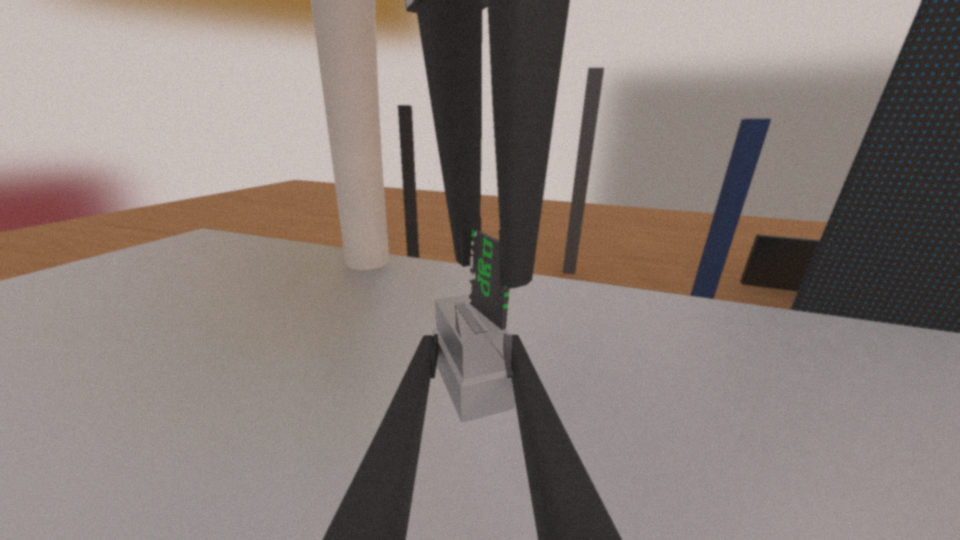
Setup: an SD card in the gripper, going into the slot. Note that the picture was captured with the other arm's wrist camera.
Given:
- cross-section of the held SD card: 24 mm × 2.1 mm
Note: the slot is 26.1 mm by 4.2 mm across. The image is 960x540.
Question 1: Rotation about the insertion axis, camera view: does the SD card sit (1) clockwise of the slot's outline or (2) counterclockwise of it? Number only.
2
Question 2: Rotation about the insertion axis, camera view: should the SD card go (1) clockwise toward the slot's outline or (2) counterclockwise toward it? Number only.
1
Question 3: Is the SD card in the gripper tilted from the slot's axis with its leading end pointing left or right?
Left
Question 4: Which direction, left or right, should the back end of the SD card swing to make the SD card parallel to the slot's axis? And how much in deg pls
3° left
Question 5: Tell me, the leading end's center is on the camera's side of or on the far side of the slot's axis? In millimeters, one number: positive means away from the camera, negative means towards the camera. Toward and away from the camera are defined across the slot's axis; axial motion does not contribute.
-1.3
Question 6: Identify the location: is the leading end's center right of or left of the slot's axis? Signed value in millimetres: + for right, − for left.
6.6
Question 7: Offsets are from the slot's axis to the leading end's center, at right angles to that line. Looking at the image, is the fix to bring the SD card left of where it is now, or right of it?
The fix is to bring it left.
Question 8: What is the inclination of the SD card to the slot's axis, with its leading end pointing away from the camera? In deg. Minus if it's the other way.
2
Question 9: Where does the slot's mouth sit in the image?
(469, 315)
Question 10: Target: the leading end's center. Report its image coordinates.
(486, 315)
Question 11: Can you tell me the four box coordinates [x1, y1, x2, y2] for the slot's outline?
[455, 302, 486, 332]
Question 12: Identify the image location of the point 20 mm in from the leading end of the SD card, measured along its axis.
(489, 268)
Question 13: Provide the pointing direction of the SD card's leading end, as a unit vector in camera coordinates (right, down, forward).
[-0.05, 0.92, 0.38]
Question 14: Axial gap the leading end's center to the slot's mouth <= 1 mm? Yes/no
Yes
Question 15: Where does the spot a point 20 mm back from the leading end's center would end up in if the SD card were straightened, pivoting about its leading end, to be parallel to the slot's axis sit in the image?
(486, 267)
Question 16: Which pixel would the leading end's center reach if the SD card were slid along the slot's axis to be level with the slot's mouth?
(486, 317)
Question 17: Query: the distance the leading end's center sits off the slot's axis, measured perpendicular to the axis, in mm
6.8
